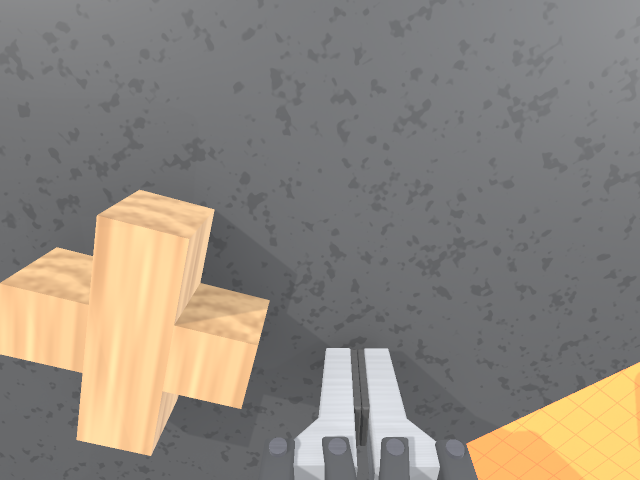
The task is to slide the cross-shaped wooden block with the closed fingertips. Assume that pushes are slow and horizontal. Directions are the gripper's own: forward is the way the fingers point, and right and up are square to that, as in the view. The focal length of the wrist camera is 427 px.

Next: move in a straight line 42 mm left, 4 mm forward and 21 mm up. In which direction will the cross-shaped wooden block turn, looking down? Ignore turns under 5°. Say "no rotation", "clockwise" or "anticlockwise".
anticlockwise
